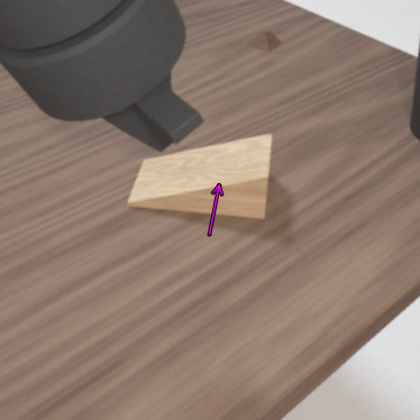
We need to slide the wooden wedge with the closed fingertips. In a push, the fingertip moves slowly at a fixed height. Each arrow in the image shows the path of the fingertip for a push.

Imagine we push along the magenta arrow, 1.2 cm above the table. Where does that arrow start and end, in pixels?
From (209, 234) to (219, 185)

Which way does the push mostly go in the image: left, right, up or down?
up

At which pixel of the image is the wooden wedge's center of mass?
(219, 177)

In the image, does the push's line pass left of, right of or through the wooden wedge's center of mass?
Through it

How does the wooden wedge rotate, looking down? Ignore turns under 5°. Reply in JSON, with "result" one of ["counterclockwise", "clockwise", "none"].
{"result": "none"}
